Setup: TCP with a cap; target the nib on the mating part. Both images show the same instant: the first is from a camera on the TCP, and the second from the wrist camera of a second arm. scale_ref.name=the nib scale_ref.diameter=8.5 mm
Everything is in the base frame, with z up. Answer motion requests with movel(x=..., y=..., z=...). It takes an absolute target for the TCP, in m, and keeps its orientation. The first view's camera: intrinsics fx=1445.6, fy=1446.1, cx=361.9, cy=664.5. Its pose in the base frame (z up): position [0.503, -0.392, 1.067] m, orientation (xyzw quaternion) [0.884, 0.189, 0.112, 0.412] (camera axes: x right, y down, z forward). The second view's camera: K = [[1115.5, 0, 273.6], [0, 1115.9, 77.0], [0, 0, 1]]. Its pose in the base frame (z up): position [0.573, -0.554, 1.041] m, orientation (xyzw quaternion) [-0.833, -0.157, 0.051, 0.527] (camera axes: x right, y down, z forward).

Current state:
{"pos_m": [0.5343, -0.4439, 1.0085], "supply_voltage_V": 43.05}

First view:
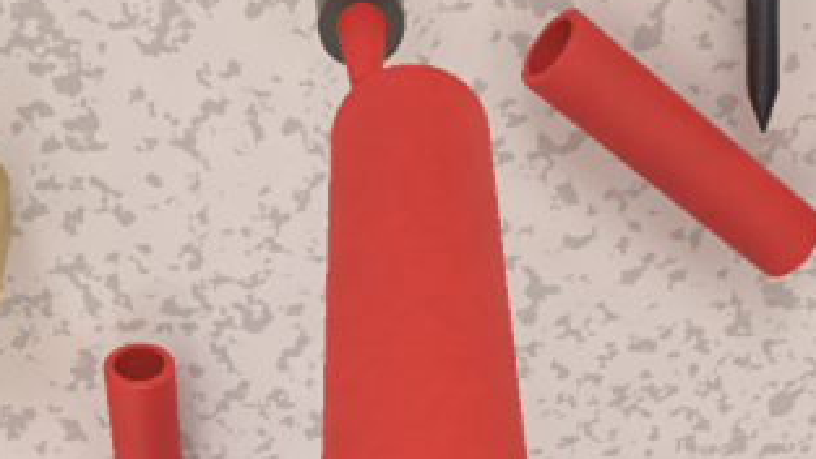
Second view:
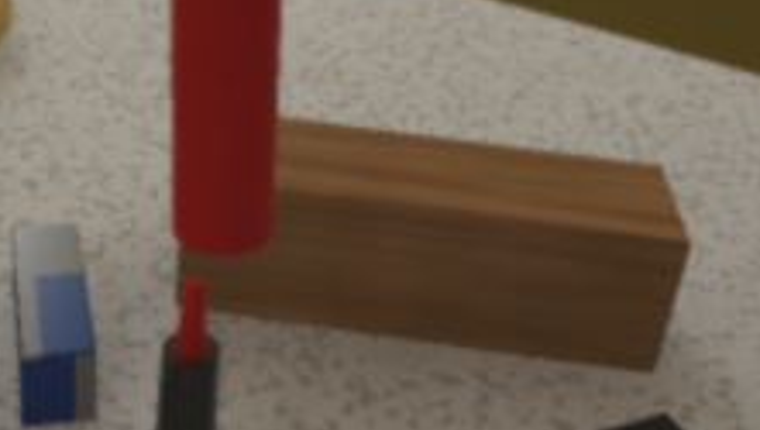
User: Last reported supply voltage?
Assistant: 43.05 V
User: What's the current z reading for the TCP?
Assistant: 1.0085
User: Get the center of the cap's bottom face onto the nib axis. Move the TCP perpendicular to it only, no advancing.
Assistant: movel(x=0.5316, y=-0.4453, z=1.0085)
